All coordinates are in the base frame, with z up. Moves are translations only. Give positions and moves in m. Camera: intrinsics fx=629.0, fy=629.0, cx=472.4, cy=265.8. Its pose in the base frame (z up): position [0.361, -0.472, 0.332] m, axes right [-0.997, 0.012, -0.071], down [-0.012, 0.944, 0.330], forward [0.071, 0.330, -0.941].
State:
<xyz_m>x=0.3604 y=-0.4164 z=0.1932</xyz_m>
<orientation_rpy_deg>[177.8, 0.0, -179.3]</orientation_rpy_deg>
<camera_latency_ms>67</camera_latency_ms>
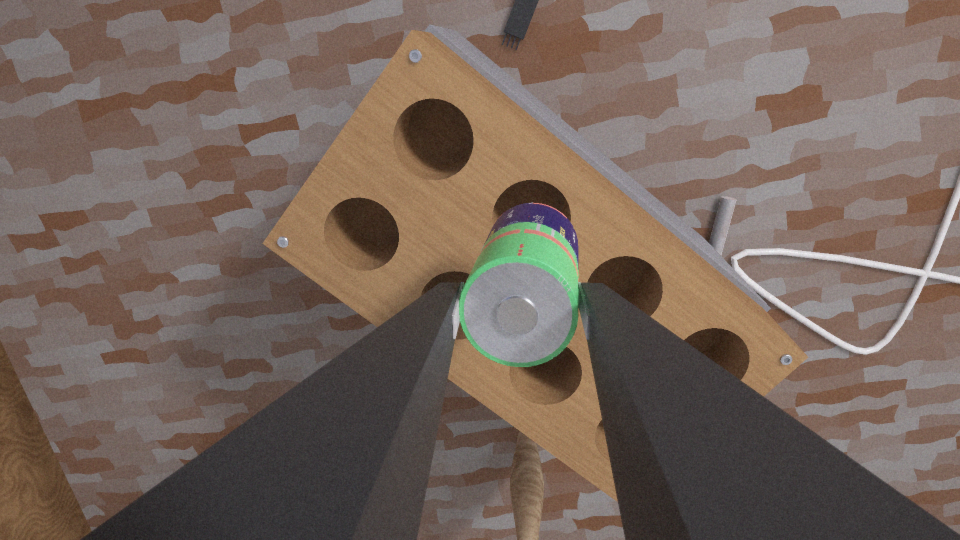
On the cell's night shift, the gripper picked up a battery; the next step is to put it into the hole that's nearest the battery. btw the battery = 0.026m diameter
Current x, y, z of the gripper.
x=0.3604 y=-0.4164 z=0.1932

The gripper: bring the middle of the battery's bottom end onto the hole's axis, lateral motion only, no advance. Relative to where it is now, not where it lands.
x=-0.0001 y=0.0000 z=0.0000
